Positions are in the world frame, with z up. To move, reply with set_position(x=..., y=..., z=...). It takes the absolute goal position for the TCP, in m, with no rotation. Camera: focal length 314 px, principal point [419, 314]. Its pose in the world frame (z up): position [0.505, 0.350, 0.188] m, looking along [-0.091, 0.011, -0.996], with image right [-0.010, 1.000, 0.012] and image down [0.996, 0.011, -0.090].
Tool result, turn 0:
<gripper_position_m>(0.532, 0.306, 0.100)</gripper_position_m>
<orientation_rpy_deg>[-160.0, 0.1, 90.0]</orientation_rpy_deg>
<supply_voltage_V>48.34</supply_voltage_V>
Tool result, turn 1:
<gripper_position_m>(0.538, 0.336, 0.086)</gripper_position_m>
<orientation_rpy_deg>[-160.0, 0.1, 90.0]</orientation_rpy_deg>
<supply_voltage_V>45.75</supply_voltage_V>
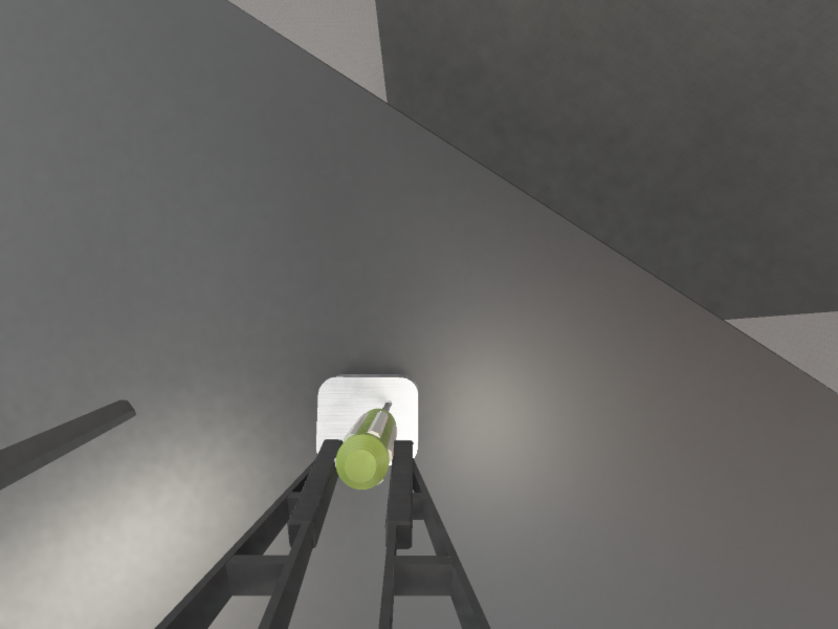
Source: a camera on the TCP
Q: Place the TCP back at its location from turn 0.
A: set_position(x=0.532, y=0.306, z=0.100)

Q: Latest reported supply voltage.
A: 45.75 V
